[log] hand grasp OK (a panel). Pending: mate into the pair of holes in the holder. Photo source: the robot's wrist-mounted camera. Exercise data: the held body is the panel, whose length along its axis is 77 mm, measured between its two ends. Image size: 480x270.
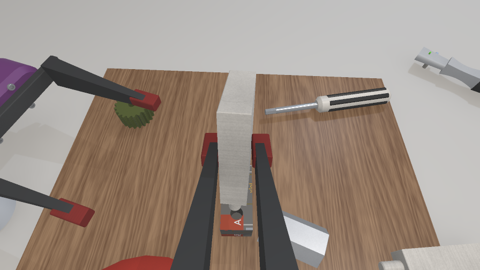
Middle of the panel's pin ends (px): [237, 190]
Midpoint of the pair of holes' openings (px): [236, 195]
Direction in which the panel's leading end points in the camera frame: [-0.02, 0.79, 0.61]
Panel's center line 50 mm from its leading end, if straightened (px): [237, 157]
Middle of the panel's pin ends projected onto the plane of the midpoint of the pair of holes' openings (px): [237, 195]

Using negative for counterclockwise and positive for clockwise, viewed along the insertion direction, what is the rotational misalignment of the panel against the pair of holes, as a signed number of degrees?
+5°

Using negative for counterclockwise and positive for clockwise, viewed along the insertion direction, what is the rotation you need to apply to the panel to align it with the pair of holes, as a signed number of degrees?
-5°

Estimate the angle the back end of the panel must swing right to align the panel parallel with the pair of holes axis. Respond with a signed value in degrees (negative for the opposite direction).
-1

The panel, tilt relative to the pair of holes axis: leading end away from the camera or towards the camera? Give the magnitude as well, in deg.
Towards, 20°

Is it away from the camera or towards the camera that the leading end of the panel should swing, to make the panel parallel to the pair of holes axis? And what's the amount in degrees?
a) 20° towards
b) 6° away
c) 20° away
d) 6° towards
c

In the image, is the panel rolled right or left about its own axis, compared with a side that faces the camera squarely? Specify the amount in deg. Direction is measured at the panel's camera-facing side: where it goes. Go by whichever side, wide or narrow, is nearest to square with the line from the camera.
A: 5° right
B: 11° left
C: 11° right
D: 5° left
D

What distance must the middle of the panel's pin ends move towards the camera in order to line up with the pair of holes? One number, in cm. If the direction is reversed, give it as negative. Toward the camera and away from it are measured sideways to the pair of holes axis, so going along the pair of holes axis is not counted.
0.0

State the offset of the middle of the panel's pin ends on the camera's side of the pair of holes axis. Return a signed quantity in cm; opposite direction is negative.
0.0

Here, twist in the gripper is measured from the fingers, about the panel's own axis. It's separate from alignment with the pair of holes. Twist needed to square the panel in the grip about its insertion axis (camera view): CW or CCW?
CCW
